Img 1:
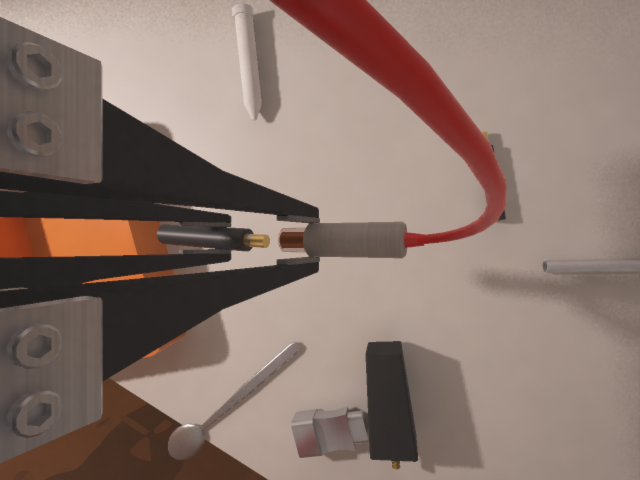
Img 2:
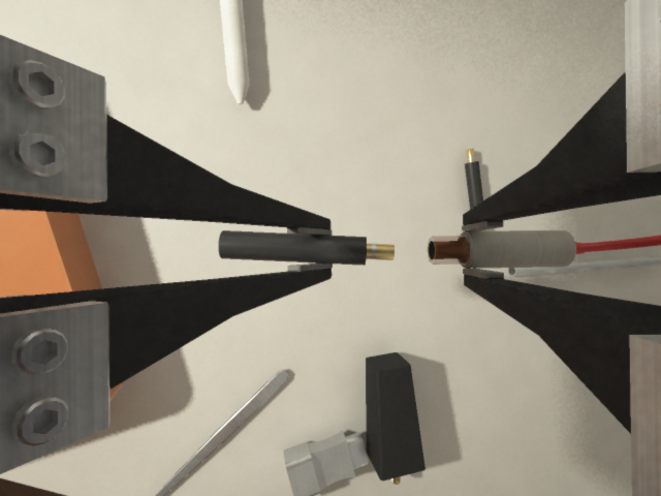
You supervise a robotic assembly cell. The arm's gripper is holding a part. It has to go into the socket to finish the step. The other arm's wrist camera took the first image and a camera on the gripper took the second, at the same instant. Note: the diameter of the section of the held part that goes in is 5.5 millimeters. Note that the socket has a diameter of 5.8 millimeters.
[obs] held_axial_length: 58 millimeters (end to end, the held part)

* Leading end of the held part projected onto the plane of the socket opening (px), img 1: [290, 241]
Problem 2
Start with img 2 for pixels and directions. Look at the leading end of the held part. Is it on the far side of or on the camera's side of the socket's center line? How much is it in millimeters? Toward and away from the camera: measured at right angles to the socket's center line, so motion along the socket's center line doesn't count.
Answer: 6.3 mm to the far side
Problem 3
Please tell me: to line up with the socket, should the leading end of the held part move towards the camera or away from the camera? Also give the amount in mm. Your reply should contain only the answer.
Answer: 6.3 mm towards
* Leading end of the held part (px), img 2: [393, 252]
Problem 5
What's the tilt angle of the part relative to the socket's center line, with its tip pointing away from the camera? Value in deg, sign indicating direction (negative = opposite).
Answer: -5
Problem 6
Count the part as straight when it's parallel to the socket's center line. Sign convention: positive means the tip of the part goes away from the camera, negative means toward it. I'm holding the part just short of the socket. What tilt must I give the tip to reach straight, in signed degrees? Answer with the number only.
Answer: 5
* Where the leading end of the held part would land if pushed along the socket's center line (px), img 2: [425, 251]
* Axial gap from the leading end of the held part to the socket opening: 11.0 mm
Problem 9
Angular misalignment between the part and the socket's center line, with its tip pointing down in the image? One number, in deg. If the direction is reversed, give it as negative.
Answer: +3
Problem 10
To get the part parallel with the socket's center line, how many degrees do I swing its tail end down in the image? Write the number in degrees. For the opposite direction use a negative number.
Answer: +3
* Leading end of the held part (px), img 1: [266, 241]
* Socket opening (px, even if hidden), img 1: [283, 239]
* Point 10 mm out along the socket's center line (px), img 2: [400, 250]
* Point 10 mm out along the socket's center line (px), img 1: [260, 239]
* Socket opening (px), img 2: [431, 250]
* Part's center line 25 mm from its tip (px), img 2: [319, 249]
